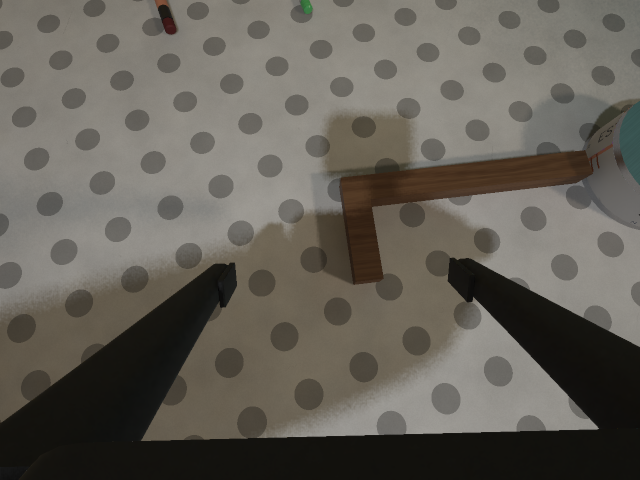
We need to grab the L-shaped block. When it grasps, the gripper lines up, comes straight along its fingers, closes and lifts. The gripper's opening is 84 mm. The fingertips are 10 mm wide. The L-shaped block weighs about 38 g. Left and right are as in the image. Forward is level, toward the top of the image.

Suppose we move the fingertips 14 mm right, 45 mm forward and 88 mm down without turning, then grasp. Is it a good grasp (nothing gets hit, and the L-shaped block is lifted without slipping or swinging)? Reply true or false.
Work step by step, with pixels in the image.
Open fingertips: (290, 226) and (416, 223)
Their height above the table: 8 mm
Way in: clear.
The fingers overlap it by 12 mm from their tips.
Width at the pads: 18 mm
Once gripped, the pads press on it head-on.
Weight: about 38 g
Center of mass: (439, 194)
The pads can hold that.
Answer: true

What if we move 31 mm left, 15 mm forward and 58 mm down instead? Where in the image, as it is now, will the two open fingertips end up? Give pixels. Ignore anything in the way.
(206, 261) and (355, 258)

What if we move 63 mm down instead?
(261, 290) and (408, 287)
